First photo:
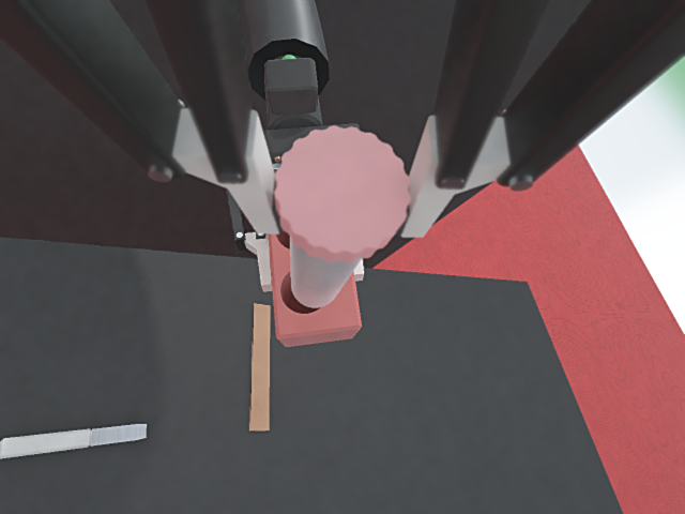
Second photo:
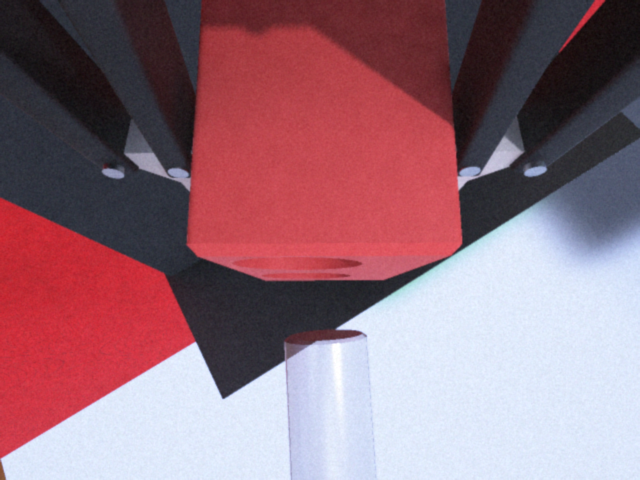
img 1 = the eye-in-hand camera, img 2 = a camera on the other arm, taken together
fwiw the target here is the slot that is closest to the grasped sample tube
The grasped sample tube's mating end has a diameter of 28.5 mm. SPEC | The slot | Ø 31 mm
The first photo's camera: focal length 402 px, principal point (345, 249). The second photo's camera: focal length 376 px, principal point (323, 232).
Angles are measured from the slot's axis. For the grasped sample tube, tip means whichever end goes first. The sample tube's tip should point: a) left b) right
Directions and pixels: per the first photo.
b
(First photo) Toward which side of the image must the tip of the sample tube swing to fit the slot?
Right
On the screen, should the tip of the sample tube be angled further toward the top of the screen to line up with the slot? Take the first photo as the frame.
No
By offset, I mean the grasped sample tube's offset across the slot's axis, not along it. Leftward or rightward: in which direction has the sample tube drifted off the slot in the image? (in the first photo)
Rightward
